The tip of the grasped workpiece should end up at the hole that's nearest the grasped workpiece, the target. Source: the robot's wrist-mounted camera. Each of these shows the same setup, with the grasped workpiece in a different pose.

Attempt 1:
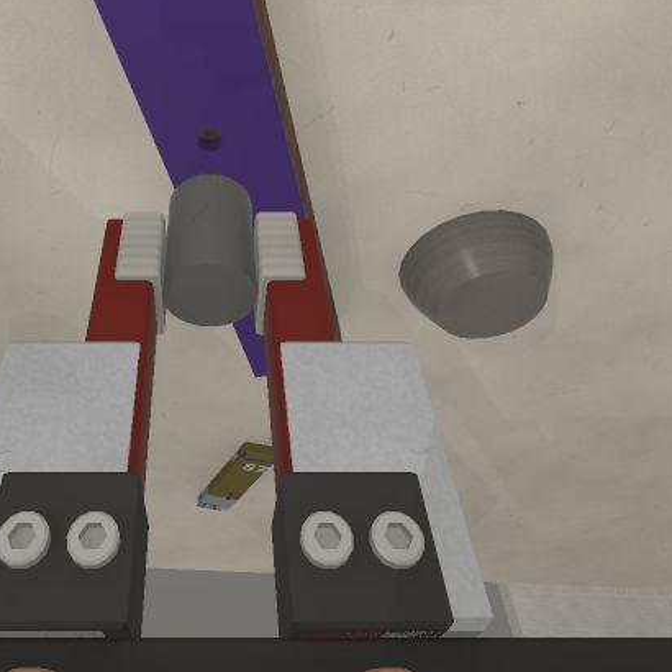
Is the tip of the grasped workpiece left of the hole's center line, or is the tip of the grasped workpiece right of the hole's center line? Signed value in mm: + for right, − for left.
+0.1

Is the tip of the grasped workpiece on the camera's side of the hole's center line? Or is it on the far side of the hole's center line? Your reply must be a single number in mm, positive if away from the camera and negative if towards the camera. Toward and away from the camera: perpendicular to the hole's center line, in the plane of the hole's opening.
0.0

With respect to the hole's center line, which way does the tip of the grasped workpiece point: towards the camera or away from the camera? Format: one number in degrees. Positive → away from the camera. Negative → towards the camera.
0

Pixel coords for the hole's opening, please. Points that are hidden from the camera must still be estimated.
(210, 141)

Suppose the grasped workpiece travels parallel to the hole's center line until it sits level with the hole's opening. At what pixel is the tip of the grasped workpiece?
(210, 141)

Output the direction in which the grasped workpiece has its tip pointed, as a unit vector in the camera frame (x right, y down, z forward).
[0.00, -0.70, 0.72]

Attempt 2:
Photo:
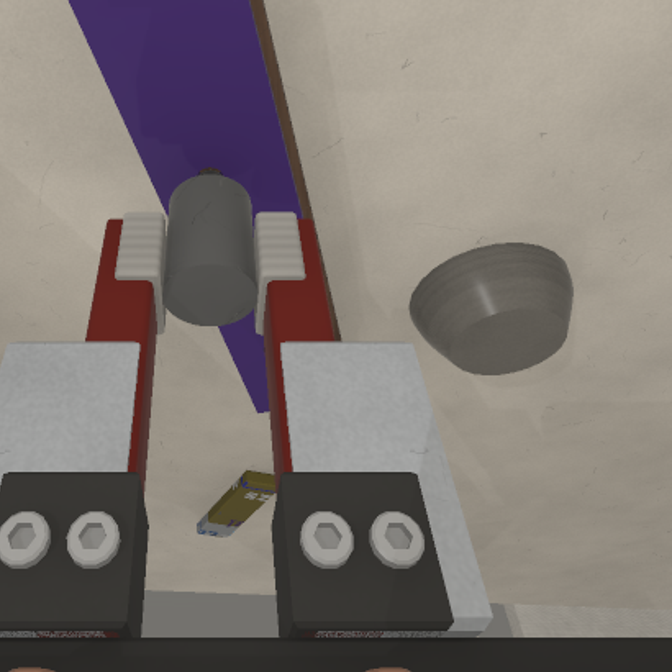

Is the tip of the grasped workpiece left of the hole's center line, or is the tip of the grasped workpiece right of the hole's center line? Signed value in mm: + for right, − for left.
0.0

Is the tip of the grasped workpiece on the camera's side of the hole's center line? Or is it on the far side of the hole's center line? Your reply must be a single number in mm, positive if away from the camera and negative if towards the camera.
0.0

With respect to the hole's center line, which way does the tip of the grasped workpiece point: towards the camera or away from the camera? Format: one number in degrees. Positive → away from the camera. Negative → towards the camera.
0

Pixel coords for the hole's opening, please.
(210, 178)

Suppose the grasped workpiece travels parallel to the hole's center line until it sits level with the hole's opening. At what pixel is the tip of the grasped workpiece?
(210, 178)

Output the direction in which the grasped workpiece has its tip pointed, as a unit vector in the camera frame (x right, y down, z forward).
[0.00, -0.70, 0.71]

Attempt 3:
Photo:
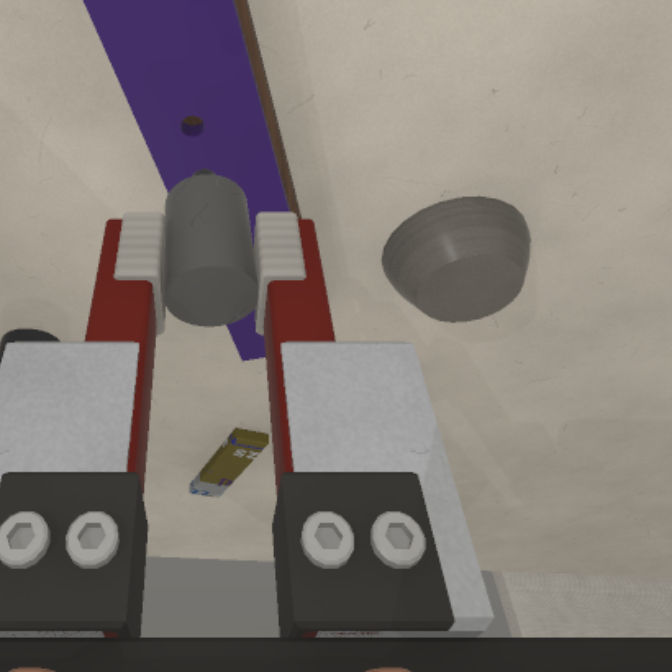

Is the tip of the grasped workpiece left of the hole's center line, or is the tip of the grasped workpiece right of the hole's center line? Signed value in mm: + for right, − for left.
+2.9

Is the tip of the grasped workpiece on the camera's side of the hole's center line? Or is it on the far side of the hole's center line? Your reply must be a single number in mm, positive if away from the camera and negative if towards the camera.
-1.0

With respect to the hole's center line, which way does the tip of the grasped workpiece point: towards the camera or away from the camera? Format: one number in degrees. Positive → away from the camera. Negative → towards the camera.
-1

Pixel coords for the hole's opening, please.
(192, 126)

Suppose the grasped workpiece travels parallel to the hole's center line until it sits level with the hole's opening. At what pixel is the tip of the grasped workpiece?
(204, 123)

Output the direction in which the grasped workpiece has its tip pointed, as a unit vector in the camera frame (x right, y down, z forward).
[-0.05, -0.71, 0.70]

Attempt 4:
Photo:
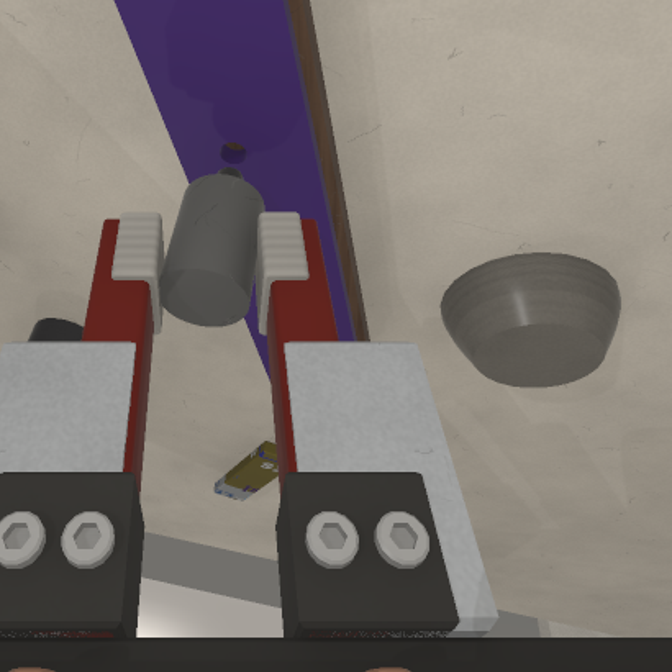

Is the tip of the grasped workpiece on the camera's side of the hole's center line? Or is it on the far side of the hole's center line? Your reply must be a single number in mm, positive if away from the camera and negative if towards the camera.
+2.7

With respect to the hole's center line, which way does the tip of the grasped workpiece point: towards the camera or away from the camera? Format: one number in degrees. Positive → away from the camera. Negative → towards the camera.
0

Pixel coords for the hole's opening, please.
(233, 153)

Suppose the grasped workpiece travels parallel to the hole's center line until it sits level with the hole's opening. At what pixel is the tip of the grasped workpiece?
(233, 163)

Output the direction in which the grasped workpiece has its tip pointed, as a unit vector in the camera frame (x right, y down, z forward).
[0.17, -0.73, 0.66]

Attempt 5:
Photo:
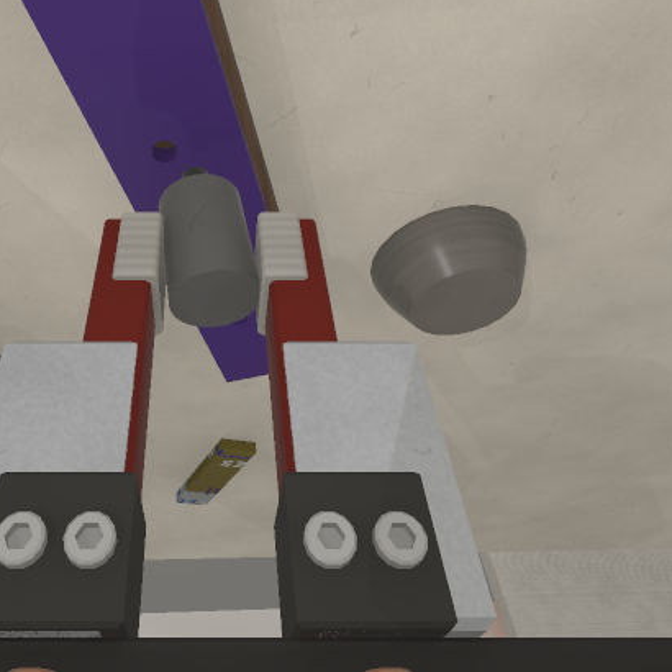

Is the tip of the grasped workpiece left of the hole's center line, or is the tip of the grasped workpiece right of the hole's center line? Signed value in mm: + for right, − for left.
+6.3

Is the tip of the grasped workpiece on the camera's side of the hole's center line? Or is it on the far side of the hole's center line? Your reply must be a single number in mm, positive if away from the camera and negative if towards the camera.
+2.4

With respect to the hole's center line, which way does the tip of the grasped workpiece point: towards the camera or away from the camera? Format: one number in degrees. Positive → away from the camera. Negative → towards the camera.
-1

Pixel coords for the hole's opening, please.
(164, 151)

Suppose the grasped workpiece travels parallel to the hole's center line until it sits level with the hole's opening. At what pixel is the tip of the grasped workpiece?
(193, 160)

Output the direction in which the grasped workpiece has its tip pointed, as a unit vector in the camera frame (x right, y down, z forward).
[-0.13, -0.74, 0.66]

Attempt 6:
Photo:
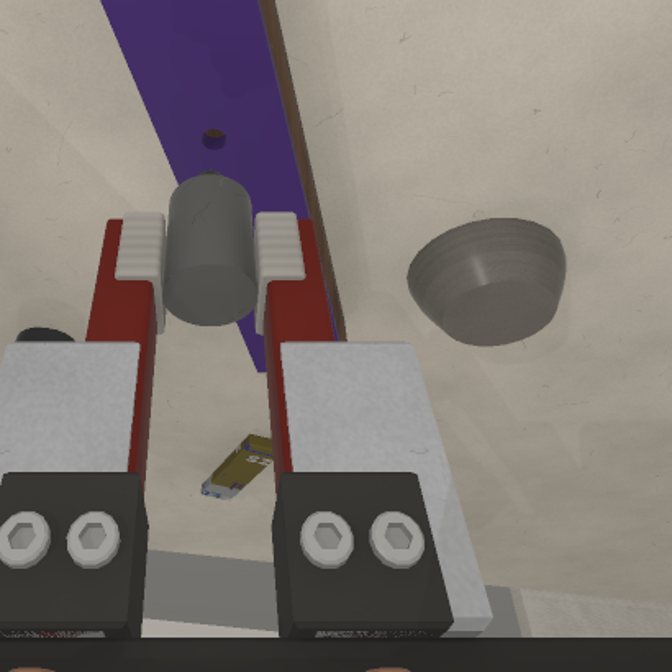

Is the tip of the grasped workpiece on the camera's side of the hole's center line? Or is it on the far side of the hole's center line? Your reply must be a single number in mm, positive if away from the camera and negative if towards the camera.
-0.1

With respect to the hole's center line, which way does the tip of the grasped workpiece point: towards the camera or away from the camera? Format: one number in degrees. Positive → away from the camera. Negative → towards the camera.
+2

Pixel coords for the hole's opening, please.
(213, 139)

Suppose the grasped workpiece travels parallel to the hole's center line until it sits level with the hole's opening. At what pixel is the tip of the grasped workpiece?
(213, 139)

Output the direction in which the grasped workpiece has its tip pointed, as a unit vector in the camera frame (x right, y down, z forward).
[0.00, -0.70, 0.71]

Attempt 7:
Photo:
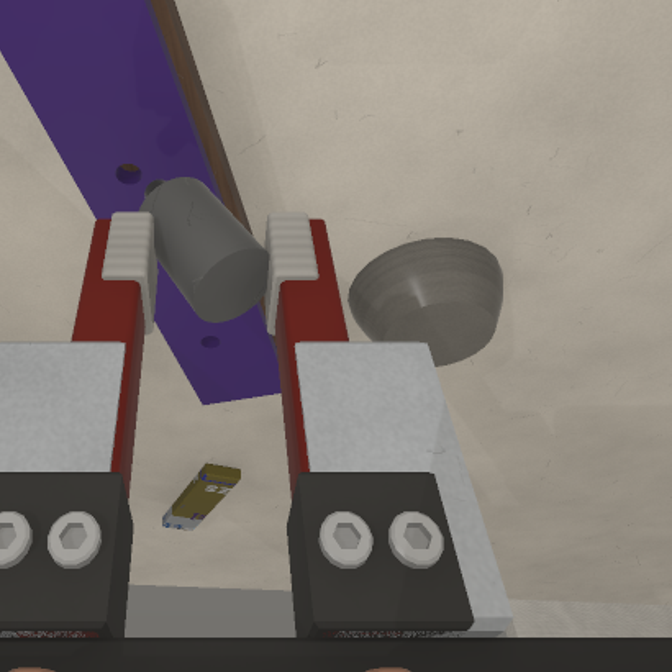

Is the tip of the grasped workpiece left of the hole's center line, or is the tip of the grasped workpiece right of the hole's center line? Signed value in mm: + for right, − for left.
+6.3

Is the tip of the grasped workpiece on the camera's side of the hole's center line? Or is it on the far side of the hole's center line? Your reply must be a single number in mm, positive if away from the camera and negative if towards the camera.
-2.3

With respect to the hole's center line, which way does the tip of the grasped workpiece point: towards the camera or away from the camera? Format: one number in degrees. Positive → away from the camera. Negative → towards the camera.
+9

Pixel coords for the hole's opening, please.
(128, 174)

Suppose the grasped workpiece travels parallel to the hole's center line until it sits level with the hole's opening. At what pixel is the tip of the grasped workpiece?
(158, 170)

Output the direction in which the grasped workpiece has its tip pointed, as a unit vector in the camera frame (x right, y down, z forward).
[-0.48, -0.58, 0.66]

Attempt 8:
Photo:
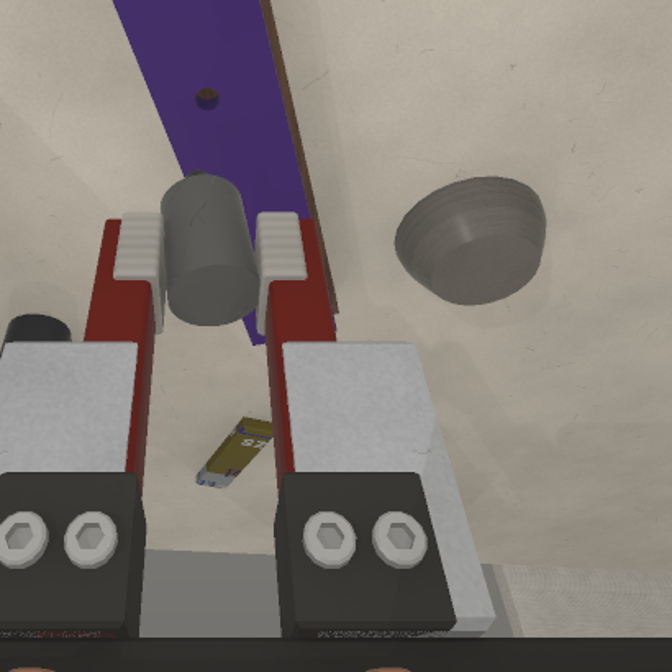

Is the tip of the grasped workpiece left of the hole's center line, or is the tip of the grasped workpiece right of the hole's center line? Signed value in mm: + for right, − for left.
-2.0

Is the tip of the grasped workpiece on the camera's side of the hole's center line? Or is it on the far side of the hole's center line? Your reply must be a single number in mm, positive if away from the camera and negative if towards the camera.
+5.2

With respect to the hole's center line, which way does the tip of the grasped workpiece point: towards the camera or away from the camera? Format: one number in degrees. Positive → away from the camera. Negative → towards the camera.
0

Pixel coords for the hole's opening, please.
(207, 99)

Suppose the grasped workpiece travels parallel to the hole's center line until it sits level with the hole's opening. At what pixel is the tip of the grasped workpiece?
(198, 118)

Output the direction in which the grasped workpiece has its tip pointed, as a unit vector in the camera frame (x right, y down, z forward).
[-0.11, -0.70, 0.70]
